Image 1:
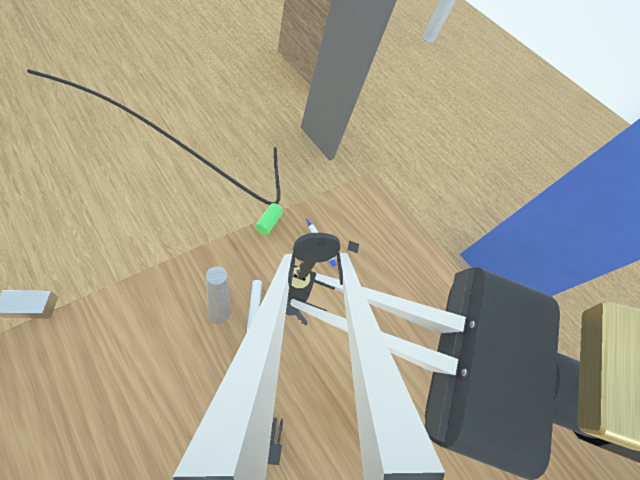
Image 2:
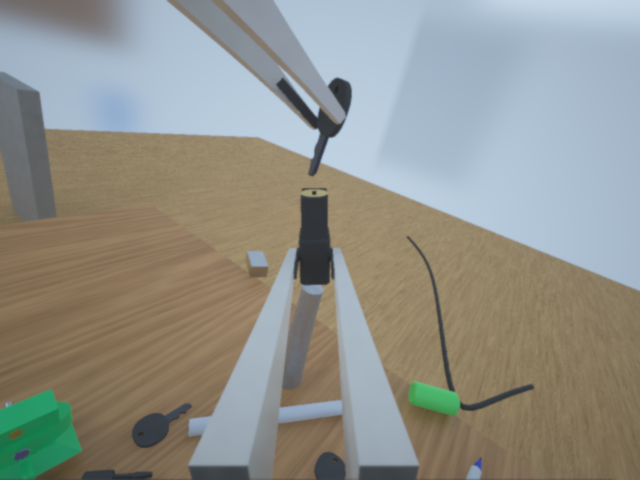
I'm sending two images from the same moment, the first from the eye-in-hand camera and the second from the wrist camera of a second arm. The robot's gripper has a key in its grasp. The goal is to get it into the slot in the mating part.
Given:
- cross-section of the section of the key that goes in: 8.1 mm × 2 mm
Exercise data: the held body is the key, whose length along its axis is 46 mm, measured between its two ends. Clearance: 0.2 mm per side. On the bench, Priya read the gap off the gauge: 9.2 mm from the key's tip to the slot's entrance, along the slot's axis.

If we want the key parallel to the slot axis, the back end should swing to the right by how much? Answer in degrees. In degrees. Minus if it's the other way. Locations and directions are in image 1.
-11.3
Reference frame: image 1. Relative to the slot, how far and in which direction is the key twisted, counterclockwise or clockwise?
It's twisted 20.7° counterclockwise.
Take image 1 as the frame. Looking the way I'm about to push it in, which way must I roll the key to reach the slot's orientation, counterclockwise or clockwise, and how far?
Clockwise, 20.7°.
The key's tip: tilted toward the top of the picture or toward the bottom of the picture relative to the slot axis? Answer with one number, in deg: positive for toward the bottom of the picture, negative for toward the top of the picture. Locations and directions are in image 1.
+16.3
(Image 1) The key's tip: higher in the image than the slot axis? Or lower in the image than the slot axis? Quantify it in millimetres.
1.8 mm lower
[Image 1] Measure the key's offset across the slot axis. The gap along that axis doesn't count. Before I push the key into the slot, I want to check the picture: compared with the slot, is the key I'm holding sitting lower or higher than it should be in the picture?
lower
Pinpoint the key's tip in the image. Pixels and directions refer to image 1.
[299, 277]
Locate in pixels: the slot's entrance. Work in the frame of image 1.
[299, 277]
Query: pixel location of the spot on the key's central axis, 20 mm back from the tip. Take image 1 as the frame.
[309, 260]
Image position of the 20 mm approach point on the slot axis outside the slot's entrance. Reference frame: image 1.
[302, 270]
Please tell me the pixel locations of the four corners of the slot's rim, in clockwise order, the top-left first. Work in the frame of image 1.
[294, 273], [306, 278], [305, 281], [292, 276]
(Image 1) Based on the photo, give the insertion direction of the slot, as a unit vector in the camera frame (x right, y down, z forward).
[-0.14, 0.32, 0.94]
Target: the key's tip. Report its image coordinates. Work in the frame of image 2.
[310, 175]
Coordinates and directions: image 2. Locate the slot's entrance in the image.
[314, 193]
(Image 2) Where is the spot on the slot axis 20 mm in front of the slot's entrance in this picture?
[313, 153]
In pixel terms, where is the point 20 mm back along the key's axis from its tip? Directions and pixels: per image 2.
[323, 136]
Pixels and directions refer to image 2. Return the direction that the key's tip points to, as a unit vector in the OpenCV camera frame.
[-0.33, 0.82, 0.46]
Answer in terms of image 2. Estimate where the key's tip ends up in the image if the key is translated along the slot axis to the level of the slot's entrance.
[310, 192]
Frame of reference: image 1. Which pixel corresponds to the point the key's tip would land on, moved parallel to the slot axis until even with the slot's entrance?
[298, 280]
